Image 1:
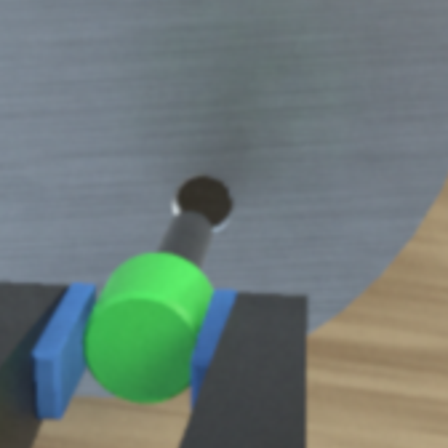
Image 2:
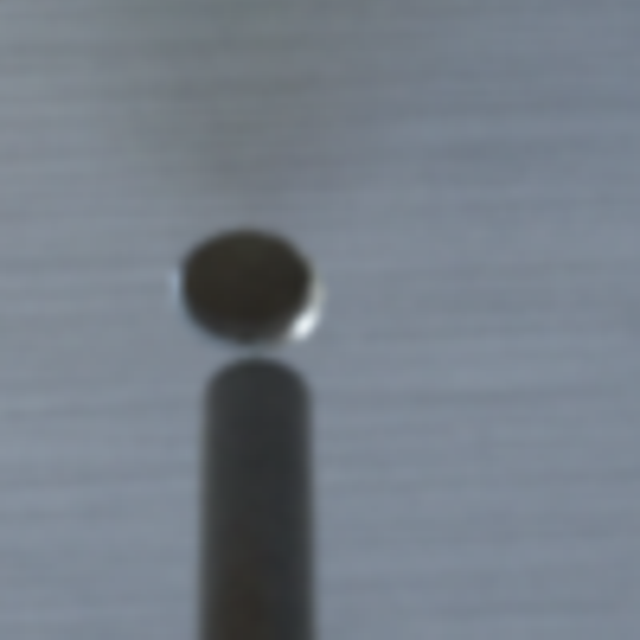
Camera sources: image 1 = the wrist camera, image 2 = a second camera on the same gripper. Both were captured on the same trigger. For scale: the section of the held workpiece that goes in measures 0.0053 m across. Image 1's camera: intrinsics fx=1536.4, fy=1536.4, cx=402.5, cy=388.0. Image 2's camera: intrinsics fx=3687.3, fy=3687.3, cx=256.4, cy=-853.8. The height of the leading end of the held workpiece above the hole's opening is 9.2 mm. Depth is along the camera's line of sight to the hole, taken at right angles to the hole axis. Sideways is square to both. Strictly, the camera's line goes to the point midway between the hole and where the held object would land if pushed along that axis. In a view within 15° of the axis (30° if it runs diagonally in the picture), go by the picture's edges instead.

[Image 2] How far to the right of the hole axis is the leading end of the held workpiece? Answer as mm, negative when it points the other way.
+0.5

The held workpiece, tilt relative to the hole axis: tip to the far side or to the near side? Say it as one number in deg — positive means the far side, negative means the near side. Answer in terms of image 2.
0

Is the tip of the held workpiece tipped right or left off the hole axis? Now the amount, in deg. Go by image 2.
0°

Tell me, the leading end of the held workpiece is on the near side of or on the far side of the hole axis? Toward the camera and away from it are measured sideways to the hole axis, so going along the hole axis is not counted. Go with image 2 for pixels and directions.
near side

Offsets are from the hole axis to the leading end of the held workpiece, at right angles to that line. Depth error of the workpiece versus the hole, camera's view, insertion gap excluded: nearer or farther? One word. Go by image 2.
nearer

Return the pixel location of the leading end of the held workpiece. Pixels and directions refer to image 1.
[190, 233]

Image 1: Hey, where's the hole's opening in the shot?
[203, 203]

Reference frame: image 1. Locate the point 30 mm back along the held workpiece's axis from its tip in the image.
[150, 330]

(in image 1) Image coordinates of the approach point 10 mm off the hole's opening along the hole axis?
[193, 229]

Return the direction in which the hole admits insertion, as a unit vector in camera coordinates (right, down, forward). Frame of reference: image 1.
[0.00, -0.40, 0.92]

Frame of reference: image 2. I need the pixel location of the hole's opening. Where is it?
[246, 292]

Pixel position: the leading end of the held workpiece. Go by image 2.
[257, 401]

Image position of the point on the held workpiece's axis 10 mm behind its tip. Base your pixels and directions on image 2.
[257, 546]

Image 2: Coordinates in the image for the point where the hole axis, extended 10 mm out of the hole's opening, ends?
[246, 424]

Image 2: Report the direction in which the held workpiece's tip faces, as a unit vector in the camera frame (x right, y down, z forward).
[0.00, -0.32, 0.95]

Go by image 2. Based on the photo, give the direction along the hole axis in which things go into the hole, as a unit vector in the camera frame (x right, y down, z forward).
[0.00, -0.32, 0.95]

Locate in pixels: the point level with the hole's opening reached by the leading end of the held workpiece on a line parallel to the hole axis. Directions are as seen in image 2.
[257, 280]

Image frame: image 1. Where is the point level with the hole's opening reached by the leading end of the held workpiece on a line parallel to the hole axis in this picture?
[199, 209]
